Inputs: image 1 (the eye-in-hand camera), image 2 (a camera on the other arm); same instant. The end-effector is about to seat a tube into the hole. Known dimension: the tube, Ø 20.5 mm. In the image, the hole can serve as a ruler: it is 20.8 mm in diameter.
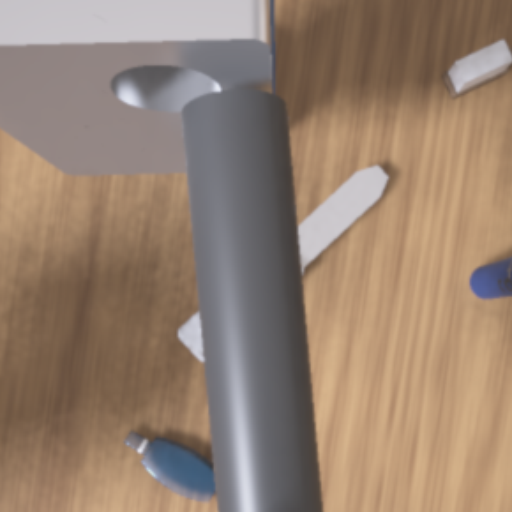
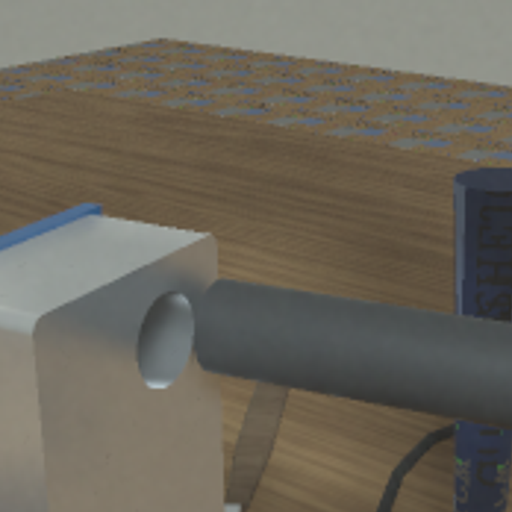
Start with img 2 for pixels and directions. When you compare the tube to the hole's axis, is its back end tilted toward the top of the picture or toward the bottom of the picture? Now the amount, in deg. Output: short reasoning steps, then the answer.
Tip at [217, 325]
50 mm back along its center line: [437, 363]
If it were straight, that would be at [431, 370]
The difference has a component of 8.0 px toward the top of the picture
At about 5.06 px/mm, that's 8.0 / 5.06 = 1.6 mm
Its back end leans asin(1.6 / 50) = 2° that way, so its tip points toward the bottom of the picture
Final answer: up, 2 deg
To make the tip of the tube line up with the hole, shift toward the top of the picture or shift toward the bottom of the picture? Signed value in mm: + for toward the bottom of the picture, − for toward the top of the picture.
5.3
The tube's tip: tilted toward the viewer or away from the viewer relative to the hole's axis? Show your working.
If it were straight, the tube would be seen about 59° from end-on
It's seen about 62° from end-on
Its back end leans 62 - 59 = 3° away from the viewer, so its tip points toward the viewer
Final answer: toward
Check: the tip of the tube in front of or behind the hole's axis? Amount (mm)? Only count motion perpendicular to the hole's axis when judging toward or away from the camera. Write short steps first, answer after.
Img 2: tip at [217, 325], hole at [166, 340]
Img 1: tip at [234, 112], hole at [166, 90]
Let g be the gap along the axis, d the offset away from img 2's camera, and s the offset downward in img 2
s ≈ -5.3 mm
In img 2 it looks 10.1 mm out along the axis: 0.84 g + 0.54 d + 0.01 s = 10.1
In img 1 it looks 12.8 mm across the axis (right is positive): 0.97 d - 0.25 s = 12.8
Solving: g = 4.5 mm, d = 11.8 mm
Final answer: behind, 11.8 mm
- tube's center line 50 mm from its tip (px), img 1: [258, 370]
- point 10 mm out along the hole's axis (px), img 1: [167, 142]
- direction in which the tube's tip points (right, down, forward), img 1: [-0.09, -1.00, -0.01]
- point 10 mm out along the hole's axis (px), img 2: [206, 349]
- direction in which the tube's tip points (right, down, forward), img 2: [-0.89, -0.18, 0.42]
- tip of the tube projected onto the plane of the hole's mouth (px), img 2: [200, 322]
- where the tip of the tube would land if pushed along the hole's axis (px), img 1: [234, 89]
